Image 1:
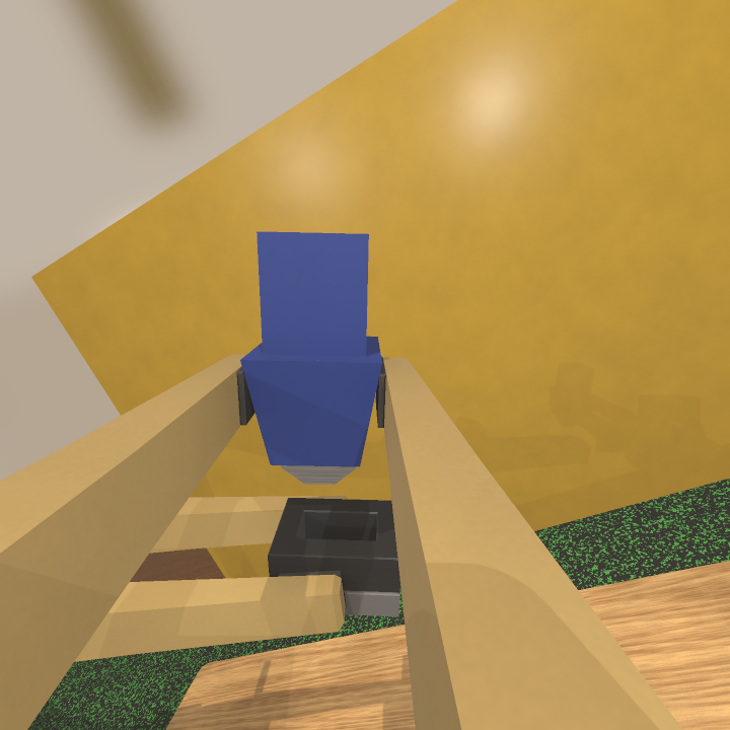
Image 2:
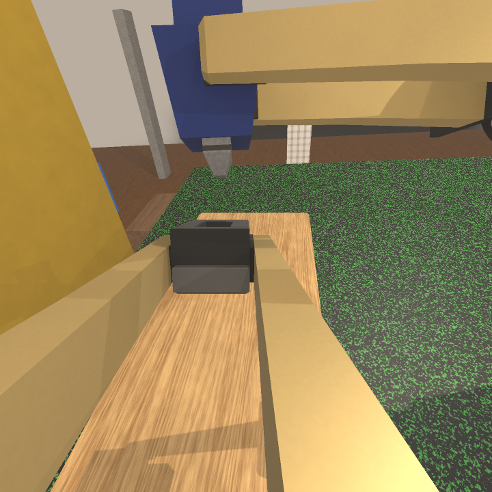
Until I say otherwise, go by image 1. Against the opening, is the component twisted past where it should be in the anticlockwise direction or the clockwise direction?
anticlockwise
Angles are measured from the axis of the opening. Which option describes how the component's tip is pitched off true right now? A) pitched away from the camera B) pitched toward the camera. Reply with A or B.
B
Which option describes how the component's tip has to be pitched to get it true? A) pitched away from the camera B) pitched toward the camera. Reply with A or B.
A
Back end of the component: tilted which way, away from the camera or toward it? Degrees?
Away from the camera, 2.7°
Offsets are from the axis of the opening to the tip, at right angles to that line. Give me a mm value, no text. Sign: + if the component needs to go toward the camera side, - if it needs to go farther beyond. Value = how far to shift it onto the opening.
-1.9
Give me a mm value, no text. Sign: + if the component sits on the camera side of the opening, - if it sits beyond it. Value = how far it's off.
1.9
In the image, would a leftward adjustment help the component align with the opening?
No
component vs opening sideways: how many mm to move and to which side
5.4 mm, right
